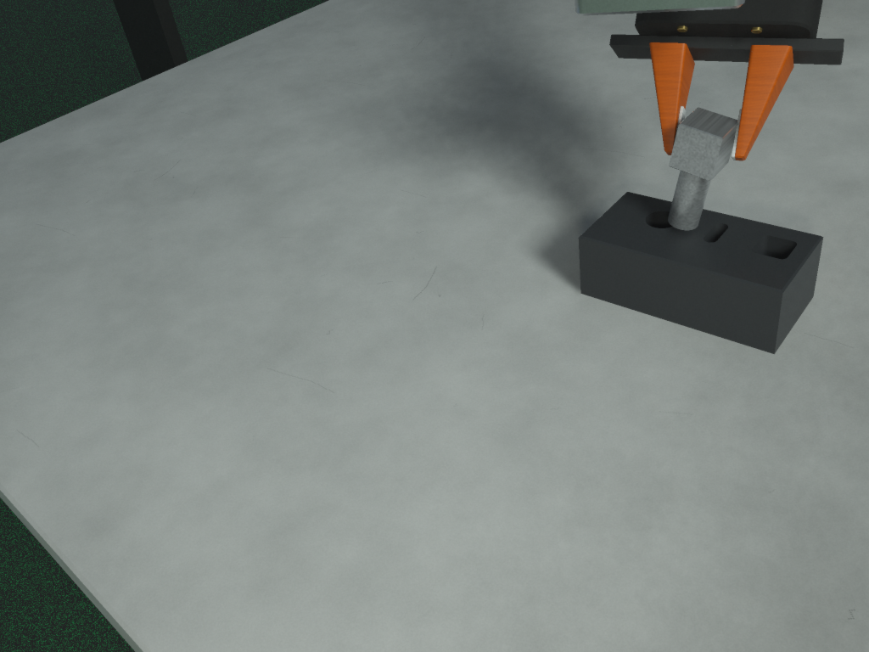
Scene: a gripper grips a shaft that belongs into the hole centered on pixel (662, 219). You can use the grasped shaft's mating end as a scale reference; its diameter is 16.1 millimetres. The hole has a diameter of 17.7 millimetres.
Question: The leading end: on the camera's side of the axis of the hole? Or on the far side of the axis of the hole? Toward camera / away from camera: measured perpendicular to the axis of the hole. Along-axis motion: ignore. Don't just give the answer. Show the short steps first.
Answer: Leading end at (683, 221), hole at (662, 219)
Gap along the axis ≈ 2.8 mm
Pushed straight in, it lands at (682, 226)
Its miss has a component of 6.3 px towards the camera
Scale that way ≈ 0.99 px/mm
Offset = 6.3 / 0.99 = 6.4 mm
Final answer: Camera's side

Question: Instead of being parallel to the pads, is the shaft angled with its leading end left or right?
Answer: Left

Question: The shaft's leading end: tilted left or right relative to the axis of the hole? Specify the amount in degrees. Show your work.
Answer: Leading end at (683, 221)
50 mm back along its center line: (705, 137)
If it were straight, that would be at (687, 135)
The difference has a component of 18.8 px right
At about 2.11 px/mm, that's 18.8 / 2.11 = 8.9 mm
Its rear end leans asin(8.9 / 50) = 10° that way, so its leading end points left
Final answer: Left, 10°
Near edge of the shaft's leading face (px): (682, 230)
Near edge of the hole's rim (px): (661, 228)
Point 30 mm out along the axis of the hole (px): (663, 170)
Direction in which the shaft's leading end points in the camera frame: [-0.03, 0.75, 0.67]
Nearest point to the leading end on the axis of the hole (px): (662, 215)
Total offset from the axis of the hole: 12.7 mm
